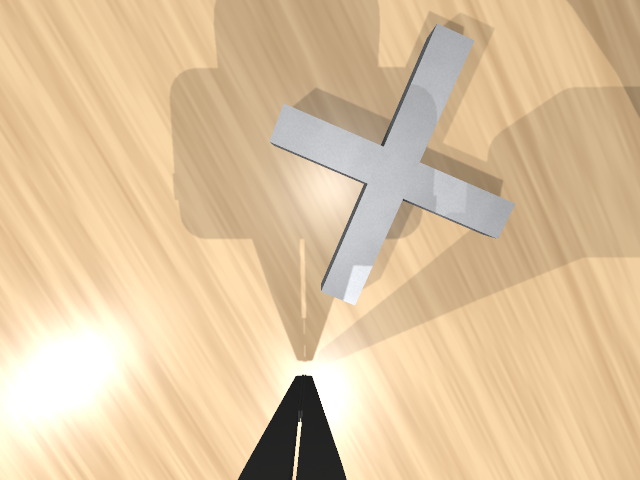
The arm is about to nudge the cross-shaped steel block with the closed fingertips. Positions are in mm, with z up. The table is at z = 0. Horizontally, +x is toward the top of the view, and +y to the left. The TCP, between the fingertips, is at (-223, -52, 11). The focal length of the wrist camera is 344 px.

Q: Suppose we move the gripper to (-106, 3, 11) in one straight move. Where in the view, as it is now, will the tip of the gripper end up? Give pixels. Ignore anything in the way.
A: (187, 149)

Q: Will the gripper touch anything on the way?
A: No.

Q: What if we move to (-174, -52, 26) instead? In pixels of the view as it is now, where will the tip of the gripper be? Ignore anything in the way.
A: (301, 298)
